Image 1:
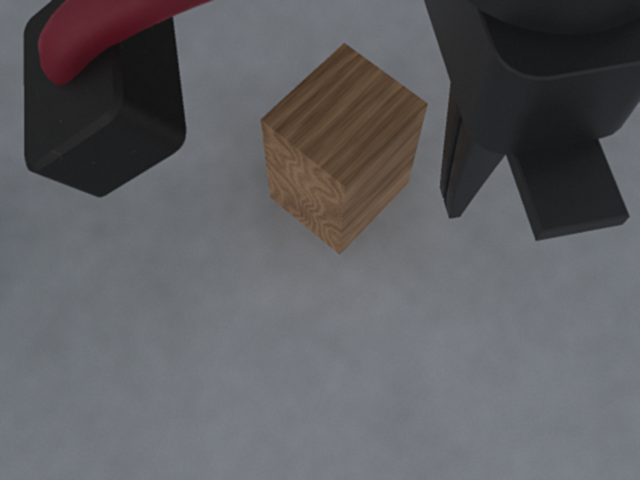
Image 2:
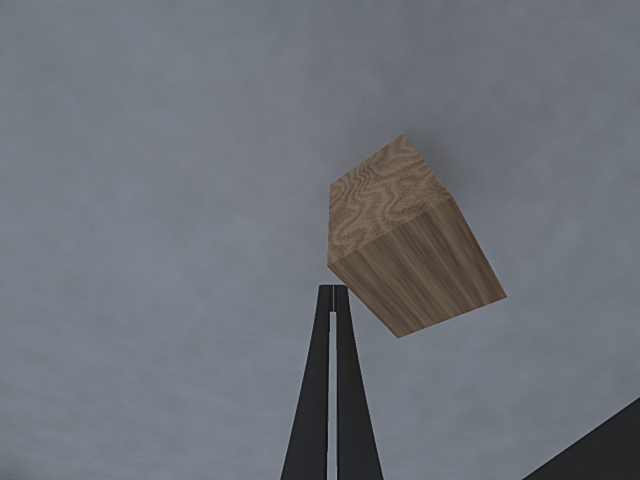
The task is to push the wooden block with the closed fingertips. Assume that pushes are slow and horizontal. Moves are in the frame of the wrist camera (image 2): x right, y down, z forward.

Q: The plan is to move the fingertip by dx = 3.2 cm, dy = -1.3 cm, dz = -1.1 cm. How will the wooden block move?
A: It slides, and turns counterclockwise by about 25° (seen from above).

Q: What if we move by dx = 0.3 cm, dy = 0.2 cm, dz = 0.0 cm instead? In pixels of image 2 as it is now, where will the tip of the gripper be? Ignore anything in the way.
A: (339, 291)

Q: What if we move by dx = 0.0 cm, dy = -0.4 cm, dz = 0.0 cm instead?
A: (333, 278)
